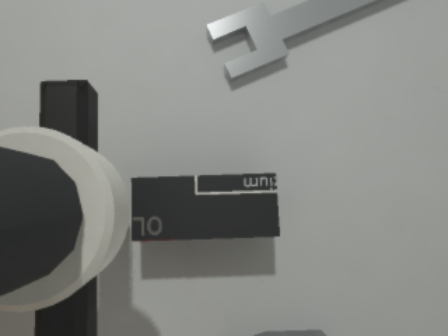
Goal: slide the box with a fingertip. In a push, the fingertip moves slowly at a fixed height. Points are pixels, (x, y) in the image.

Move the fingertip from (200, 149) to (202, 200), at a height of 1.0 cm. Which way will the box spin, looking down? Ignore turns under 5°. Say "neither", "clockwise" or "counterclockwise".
neither
